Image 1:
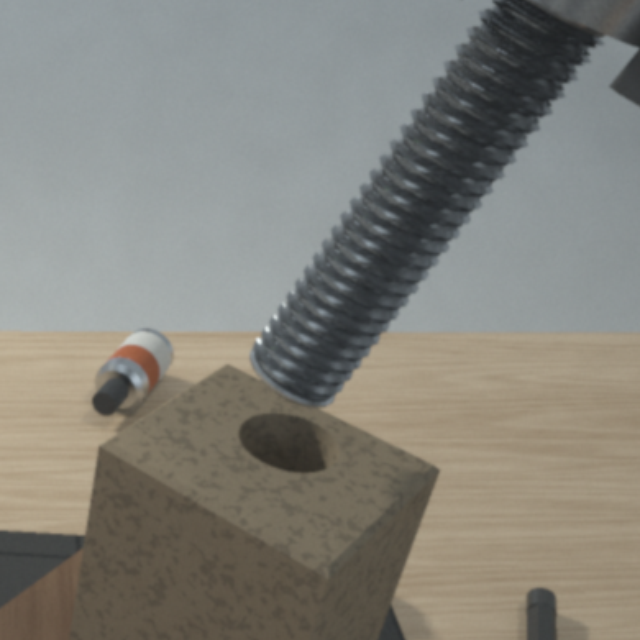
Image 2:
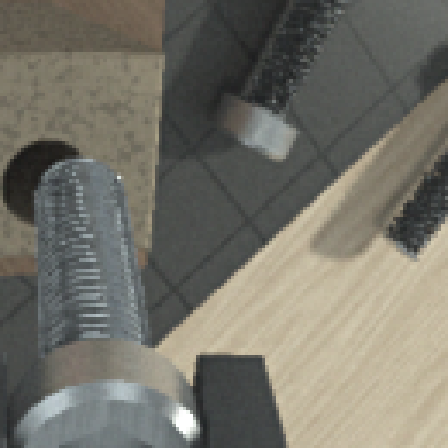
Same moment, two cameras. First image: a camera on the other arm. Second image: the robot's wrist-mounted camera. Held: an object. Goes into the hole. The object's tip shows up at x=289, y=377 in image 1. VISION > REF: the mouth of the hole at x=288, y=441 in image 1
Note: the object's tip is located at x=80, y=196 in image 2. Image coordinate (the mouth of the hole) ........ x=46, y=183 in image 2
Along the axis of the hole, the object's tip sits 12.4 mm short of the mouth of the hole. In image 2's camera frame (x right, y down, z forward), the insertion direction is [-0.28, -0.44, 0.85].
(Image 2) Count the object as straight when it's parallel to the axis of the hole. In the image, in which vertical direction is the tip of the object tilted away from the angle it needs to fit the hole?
Up

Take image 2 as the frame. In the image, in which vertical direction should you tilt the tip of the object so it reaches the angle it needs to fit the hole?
Down

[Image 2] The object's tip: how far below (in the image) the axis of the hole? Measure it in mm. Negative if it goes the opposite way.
-1.0

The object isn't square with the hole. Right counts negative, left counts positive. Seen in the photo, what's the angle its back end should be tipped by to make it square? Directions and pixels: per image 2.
-16°

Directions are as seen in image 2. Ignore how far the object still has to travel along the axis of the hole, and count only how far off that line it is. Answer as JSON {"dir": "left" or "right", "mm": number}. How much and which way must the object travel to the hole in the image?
{"dir": "left", "mm": 2.3}

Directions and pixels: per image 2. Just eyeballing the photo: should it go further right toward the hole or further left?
It should go further left.
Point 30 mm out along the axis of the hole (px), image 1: x=330, y=286
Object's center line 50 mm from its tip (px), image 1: x=479, y=111
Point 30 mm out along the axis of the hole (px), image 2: x=102, y=233
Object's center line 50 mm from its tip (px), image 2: x=95, y=350
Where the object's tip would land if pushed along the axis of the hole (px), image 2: x=58, y=177
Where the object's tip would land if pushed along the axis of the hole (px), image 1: x=273, y=438
